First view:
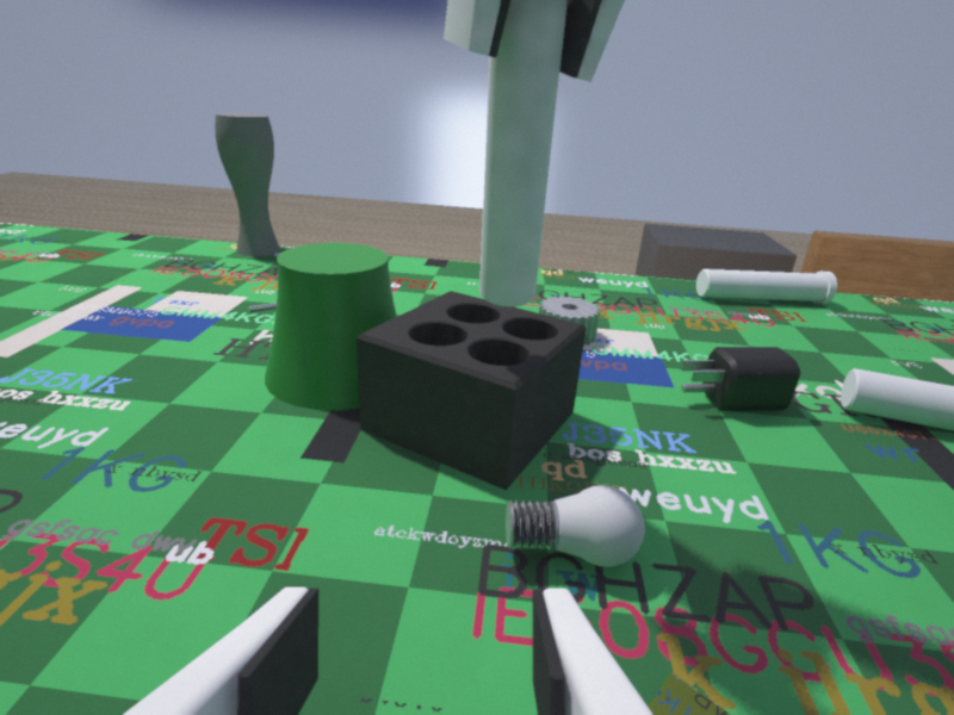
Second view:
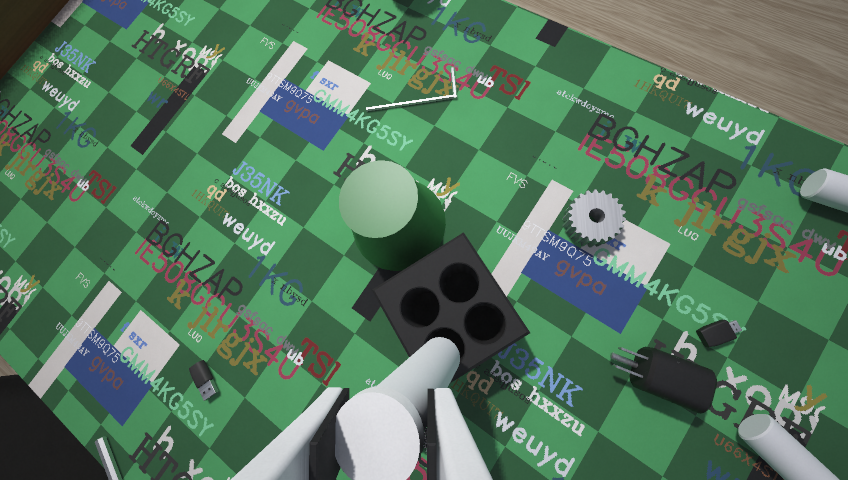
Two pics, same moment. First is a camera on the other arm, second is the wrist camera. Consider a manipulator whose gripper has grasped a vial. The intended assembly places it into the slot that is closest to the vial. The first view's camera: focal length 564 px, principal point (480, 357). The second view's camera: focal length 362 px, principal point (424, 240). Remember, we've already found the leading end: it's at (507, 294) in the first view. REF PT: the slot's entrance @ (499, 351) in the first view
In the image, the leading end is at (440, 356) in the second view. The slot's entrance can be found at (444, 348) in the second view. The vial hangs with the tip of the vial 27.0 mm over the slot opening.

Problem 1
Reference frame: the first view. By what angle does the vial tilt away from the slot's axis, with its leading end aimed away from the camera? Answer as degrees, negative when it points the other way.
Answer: 9
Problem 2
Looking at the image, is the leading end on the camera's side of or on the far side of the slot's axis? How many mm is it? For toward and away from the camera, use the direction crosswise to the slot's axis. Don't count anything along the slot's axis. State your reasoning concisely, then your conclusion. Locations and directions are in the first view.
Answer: Leading end at (507, 294), slot at (499, 351)
Gap along the axis ≈ 27.0 mm
Pushed straight in, it lands at (502, 353)
Its miss has a component of 1.9 px towards the camera
Scale that way ≈ 0.99 px/mm
Offset = 1.9 / 0.99 = 1.9 mm
Answer: Camera's side, 1.9 mm
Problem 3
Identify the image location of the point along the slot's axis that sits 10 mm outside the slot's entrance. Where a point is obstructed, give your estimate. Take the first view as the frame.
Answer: (500, 329)
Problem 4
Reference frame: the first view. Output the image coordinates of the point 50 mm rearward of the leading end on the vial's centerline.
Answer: (516, 171)
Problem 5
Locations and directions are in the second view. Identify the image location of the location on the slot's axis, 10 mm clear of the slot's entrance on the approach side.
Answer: (442, 350)
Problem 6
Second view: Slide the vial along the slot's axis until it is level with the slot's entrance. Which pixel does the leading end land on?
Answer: (444, 352)
